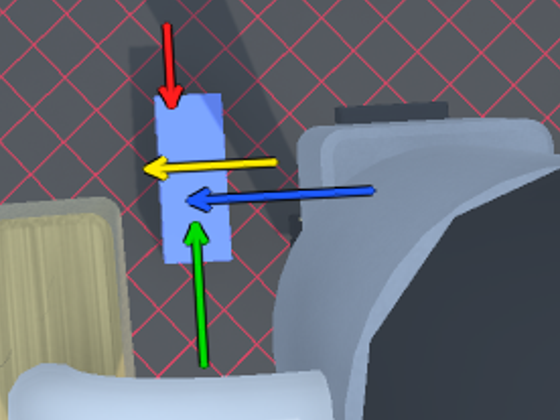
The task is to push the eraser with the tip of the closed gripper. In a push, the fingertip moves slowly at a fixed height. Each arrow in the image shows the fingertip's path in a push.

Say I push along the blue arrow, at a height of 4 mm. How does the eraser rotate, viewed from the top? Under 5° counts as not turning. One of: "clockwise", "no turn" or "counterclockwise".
clockwise
